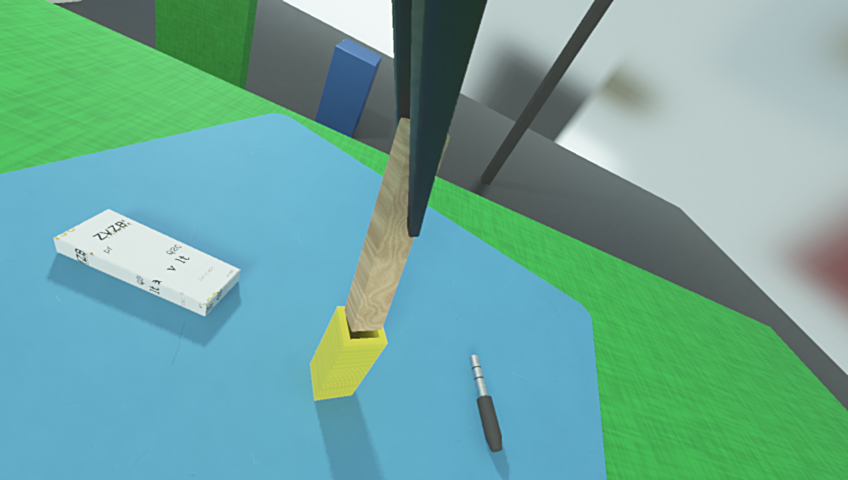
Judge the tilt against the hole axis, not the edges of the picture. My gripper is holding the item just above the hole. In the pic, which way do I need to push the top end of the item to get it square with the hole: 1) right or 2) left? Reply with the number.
1
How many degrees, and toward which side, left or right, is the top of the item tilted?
10 degrees, left
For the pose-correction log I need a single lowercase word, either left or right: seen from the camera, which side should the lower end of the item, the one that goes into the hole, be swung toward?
left
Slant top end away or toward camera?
toward
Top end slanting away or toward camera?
away
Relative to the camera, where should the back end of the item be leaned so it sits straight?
Toward the camera
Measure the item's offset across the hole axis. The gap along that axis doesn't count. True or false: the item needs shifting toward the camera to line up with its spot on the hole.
False
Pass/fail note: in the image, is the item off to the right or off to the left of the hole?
Off to the left
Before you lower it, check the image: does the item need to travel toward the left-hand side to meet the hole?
No
